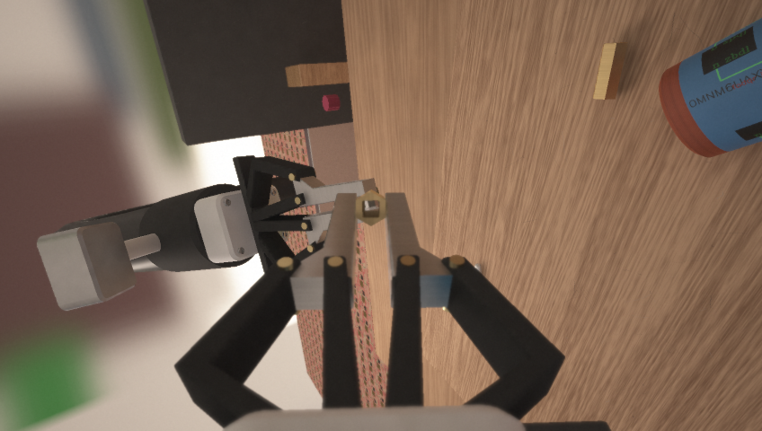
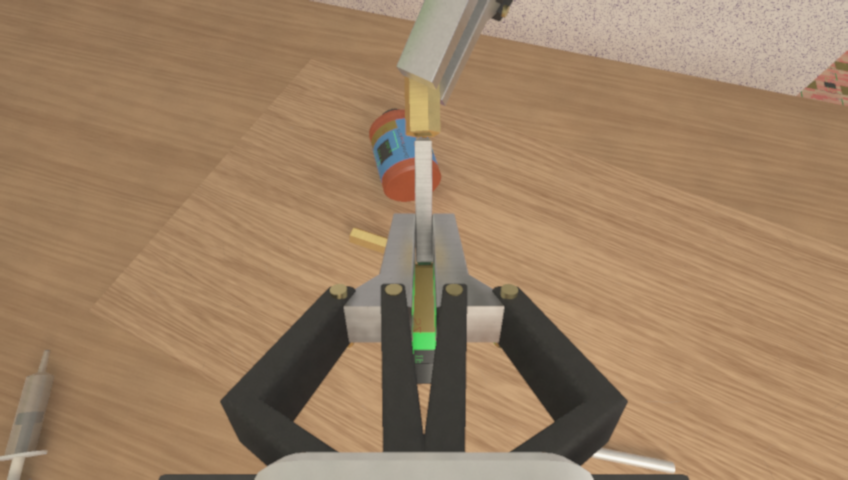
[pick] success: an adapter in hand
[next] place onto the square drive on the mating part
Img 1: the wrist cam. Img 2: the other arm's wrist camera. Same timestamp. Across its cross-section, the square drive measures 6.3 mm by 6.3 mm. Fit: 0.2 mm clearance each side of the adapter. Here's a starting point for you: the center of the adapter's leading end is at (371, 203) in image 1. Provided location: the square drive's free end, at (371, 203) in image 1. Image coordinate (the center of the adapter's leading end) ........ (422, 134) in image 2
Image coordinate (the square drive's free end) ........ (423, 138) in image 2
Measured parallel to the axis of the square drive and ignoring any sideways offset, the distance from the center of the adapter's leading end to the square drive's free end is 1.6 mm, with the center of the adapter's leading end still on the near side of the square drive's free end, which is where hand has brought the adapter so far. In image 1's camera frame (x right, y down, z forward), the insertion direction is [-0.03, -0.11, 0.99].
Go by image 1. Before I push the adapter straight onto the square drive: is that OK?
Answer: Not yet. Roll the adapter 13.3 deg counterclockwise, as seen from its back end. Then slide it straight on.
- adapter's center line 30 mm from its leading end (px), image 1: (370, 208)
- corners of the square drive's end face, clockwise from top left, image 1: (365, 199), (375, 197), (377, 207), (367, 209)
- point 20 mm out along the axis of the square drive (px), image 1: (371, 207)
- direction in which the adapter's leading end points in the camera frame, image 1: [-0.02, -0.10, 0.99]
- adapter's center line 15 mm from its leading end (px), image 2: (422, 94)
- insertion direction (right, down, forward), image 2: [0.01, 1.00, 0.06]
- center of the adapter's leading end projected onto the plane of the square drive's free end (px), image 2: (422, 138)
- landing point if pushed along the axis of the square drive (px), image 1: (371, 203)
